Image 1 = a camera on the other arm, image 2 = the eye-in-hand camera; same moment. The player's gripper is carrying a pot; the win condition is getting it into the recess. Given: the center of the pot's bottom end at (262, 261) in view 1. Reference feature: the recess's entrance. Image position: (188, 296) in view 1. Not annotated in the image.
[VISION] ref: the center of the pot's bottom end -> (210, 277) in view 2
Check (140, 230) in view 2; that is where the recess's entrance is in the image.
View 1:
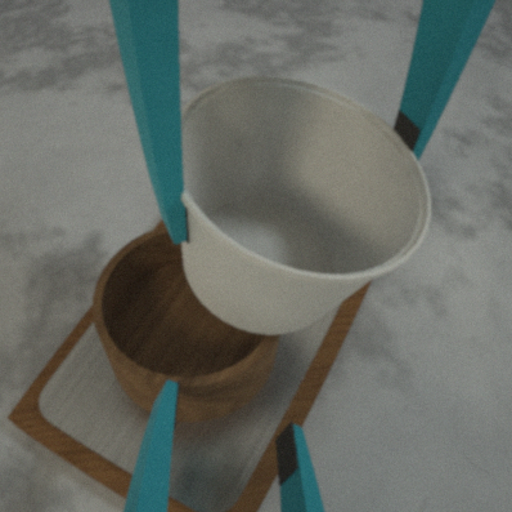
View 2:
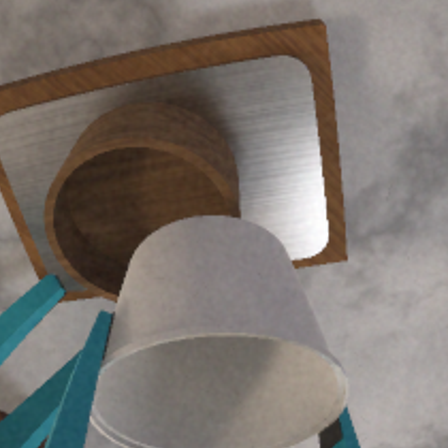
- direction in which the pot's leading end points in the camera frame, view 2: [-0.05, -0.71, 0.71]
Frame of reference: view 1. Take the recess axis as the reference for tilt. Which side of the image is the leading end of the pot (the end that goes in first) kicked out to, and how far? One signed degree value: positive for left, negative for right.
10°
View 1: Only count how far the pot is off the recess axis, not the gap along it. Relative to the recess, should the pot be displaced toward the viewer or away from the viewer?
Toward the viewer
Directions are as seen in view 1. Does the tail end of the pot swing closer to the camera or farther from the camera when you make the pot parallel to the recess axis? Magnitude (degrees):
farther, 4 degrees
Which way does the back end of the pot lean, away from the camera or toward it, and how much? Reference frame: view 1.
Toward the camera, 4 degrees.
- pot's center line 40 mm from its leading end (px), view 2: (215, 388)
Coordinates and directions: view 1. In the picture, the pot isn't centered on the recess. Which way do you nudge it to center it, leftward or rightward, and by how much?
Leftward, 23 mm
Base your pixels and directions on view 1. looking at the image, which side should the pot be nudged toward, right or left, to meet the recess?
left
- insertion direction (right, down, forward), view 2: [0.00, -0.57, 0.82]
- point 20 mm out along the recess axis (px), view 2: (131, 268)
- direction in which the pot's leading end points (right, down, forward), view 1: [-0.19, 0.46, 0.87]
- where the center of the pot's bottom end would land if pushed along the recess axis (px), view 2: (210, 263)
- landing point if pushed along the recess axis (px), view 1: (260, 274)
